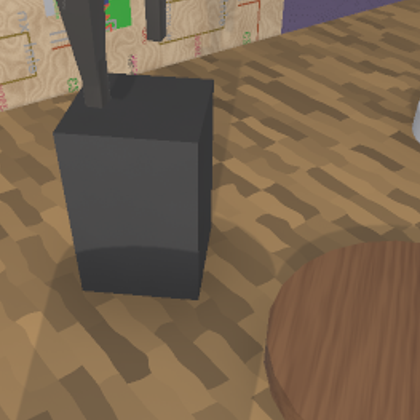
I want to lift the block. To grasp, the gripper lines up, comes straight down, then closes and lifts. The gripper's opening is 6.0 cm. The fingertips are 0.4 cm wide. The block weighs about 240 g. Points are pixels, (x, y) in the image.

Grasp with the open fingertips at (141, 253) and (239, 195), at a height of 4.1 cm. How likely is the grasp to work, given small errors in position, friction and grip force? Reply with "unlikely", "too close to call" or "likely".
unlikely
